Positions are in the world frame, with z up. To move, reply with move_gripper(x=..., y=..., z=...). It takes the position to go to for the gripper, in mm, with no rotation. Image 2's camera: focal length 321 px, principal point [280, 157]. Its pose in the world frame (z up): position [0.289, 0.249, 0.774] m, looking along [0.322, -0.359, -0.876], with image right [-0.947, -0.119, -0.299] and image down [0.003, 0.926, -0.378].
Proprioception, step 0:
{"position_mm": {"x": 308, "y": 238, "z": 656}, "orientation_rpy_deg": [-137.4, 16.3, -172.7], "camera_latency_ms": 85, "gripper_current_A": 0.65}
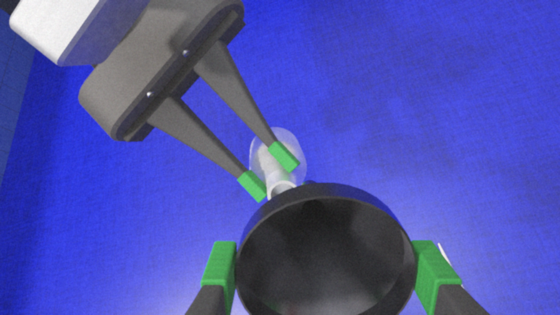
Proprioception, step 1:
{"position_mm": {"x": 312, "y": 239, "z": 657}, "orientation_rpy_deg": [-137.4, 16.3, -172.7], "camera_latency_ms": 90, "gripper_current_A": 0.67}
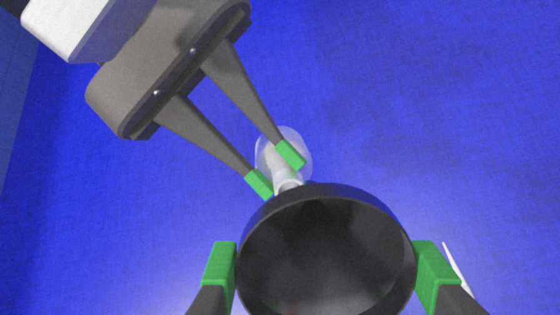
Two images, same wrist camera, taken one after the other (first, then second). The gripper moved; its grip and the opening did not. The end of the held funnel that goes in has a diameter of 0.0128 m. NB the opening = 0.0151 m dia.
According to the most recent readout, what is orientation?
[-137.4, 16.3, -172.7]

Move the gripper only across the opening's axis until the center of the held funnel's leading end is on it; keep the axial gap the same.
move_gripper(x=321, y=248, z=653)

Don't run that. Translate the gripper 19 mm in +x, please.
move_gripper(x=331, y=239, z=657)
